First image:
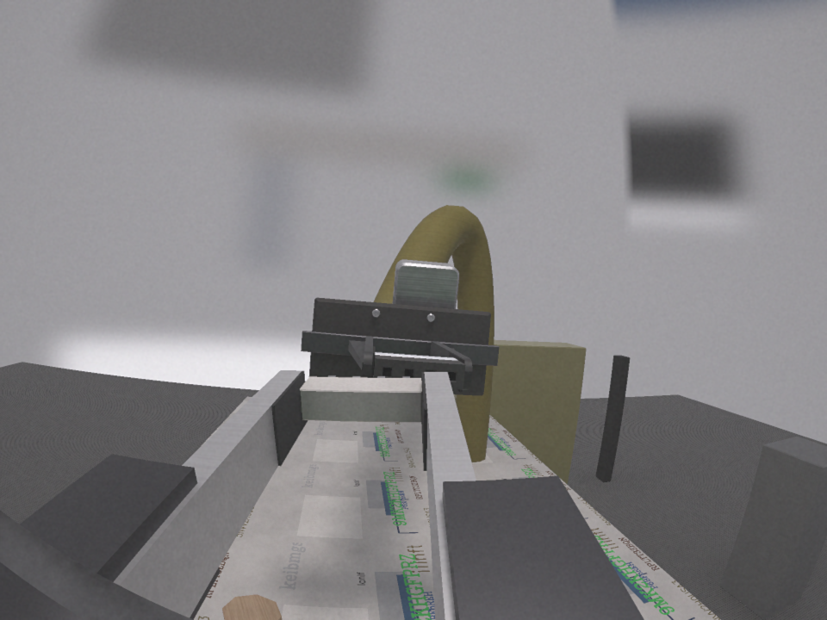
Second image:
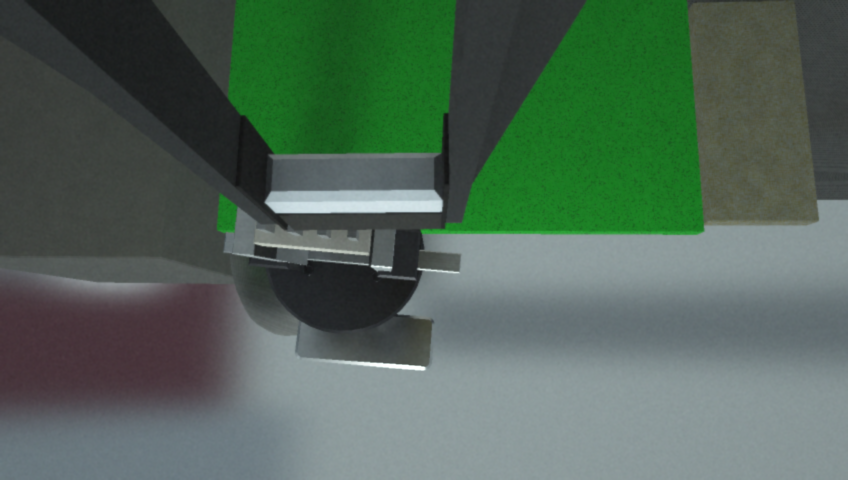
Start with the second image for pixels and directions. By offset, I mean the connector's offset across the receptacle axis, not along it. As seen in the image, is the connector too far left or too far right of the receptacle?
Too far left
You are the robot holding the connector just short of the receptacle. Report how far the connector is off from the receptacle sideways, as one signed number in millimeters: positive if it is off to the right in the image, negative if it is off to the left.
-18.4 mm
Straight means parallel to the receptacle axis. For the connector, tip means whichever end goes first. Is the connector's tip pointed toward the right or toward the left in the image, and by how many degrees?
Toward the right, 5°
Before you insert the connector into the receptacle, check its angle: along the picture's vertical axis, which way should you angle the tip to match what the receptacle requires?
Up
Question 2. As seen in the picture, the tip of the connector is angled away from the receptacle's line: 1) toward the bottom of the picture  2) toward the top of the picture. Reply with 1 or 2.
1
